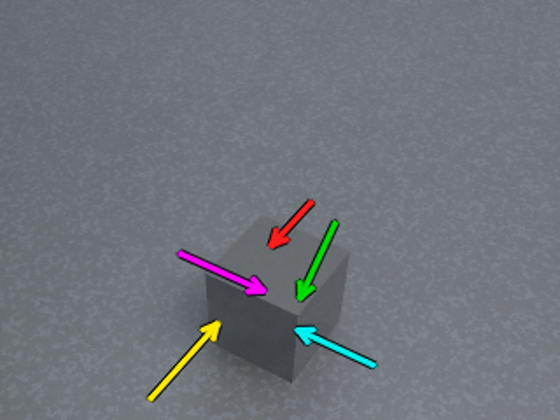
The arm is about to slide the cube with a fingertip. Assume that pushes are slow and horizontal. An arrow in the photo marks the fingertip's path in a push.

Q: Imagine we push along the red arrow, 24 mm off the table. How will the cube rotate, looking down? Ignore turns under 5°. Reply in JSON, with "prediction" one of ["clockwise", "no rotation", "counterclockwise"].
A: {"prediction": "counterclockwise"}
